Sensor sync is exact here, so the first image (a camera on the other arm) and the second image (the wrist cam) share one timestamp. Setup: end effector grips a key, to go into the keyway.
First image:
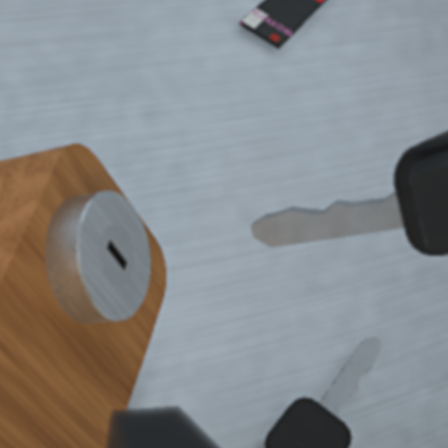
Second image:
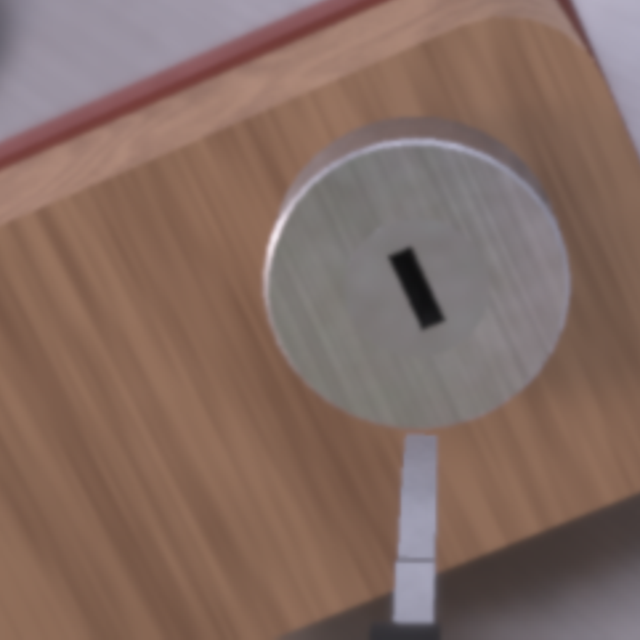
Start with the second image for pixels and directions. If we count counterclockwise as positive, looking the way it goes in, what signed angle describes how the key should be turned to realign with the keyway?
24°
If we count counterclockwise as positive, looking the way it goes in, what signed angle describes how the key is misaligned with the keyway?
-24°
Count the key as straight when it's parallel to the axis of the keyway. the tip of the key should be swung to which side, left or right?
left
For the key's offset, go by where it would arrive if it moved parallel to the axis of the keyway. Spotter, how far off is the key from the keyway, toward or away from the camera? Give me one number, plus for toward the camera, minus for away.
+1.0 mm
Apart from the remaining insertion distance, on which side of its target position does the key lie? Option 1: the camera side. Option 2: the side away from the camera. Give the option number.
1
